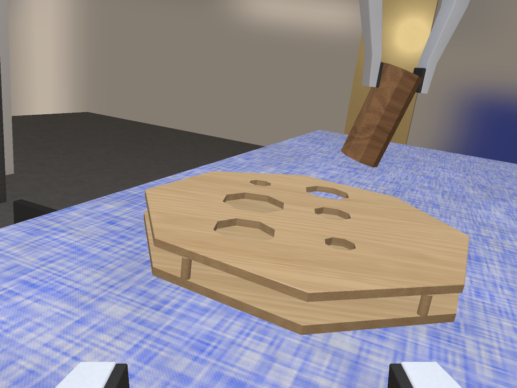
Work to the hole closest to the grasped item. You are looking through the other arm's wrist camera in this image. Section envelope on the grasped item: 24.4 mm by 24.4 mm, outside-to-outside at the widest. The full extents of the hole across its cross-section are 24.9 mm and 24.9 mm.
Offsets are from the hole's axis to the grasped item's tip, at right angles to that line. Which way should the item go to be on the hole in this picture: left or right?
left
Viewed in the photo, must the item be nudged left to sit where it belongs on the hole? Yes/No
Yes
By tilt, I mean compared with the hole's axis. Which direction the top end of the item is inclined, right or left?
It is inclined to the right.
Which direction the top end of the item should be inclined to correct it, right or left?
It should be inclined to the left.
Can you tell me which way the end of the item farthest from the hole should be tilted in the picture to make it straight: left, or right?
Left
